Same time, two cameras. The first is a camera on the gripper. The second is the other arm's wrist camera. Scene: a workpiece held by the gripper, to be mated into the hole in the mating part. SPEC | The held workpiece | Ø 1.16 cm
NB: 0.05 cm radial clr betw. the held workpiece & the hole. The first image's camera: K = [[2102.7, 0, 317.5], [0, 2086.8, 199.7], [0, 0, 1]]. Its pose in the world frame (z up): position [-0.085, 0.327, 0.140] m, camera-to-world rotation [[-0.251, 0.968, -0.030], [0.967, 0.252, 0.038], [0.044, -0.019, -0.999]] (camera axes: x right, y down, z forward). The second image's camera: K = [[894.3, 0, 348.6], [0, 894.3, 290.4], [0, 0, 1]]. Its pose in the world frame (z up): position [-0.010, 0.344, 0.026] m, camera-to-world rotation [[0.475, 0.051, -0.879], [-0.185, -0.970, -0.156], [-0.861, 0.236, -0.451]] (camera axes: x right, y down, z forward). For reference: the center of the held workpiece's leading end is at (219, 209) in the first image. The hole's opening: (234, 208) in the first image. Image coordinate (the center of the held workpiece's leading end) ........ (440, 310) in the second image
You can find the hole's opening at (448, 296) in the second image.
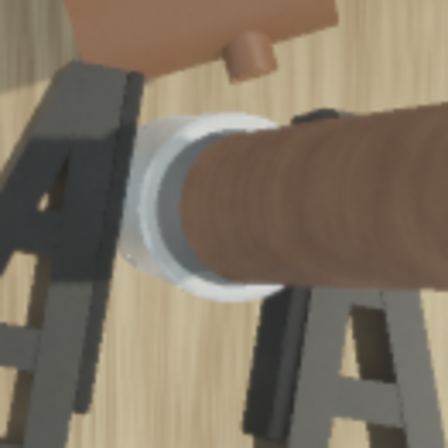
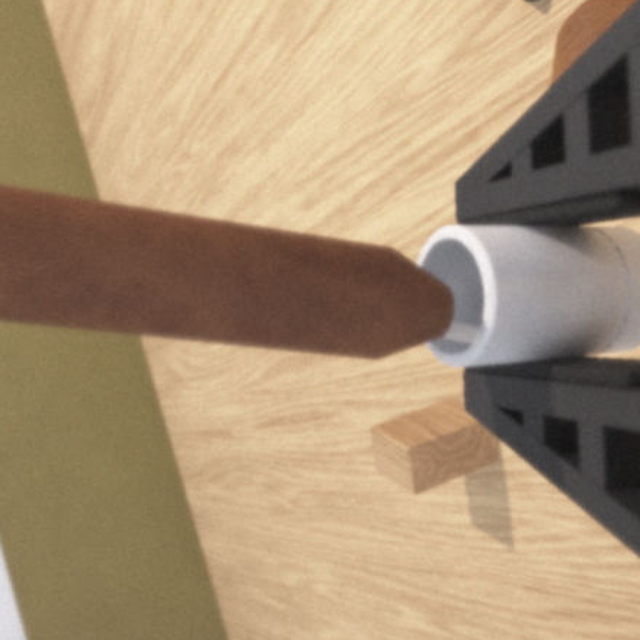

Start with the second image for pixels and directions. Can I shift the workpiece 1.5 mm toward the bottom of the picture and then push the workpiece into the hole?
No. That move goes the wrong way. Swing the workpiece's tail end 9 degrees toward the bottom of the picture and 5 degrees nearer to the camera, pivoting on its tip. Move the workpiece 1.5 mm toward the top of the picture. Then slide it straight in.
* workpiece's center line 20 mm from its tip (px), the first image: (323, 203)
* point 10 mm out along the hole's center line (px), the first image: (261, 212)
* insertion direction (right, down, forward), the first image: [-0.24, -0.03, 0.97]
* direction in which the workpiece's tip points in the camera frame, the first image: [-0.40, 0.02, 0.91]
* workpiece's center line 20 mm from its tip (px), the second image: (258, 286)
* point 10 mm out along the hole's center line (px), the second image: (366, 300)
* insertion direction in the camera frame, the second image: [0.88, -0.03, 0.47]
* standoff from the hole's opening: 1.4 mm
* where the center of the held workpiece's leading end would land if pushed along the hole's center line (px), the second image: (451, 310)
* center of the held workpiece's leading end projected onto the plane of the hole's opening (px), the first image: (215, 209)

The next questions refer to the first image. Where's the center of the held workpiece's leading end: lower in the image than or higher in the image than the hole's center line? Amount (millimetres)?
0.1 mm lower

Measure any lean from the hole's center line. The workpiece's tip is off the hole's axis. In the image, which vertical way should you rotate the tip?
Up

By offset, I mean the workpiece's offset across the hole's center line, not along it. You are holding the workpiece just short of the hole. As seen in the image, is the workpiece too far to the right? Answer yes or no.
No
